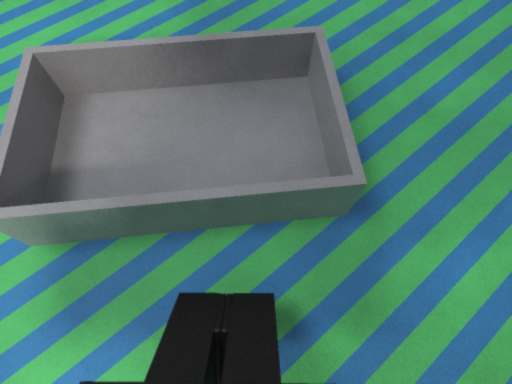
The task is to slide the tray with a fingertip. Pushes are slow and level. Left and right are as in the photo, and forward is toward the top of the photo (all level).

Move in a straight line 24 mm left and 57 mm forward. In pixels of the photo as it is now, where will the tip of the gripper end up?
[175, 172]

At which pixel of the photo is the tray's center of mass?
[186, 136]

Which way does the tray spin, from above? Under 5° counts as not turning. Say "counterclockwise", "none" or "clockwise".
clockwise
